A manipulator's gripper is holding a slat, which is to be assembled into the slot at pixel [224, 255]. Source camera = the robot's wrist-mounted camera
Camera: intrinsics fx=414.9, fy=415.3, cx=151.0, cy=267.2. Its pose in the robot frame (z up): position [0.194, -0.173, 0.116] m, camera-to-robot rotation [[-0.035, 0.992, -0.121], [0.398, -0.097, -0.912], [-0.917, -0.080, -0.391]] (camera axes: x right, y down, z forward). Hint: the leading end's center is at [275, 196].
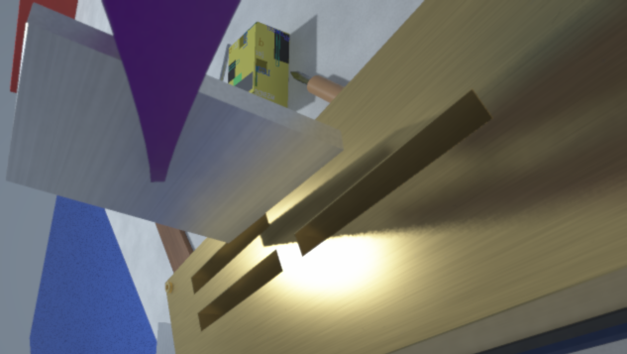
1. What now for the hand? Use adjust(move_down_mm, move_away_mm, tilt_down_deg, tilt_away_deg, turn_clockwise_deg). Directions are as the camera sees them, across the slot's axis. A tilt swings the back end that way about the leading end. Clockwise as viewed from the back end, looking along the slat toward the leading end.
adjust(23.2, 37.1, 8, -6, -6)

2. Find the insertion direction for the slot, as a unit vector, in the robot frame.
[0.00, 0.00, -1.00]

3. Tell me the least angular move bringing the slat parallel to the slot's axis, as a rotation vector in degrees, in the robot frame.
[-4, 9, 0]

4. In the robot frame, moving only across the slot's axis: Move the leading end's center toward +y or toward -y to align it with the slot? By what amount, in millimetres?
42 mm -y

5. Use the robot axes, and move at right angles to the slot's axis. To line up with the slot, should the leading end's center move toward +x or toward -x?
+x
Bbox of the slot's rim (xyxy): [190, 205, 269, 294]
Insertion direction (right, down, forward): [0.92, 0.08, 0.39]
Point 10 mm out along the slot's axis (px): [203, 253]
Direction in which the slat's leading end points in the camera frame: [0.92, 0.23, 0.31]
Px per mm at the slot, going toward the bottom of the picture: 2.4
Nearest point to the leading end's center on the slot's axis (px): [206, 253]
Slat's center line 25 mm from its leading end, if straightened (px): [207, 183]
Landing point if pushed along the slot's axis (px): [297, 200]
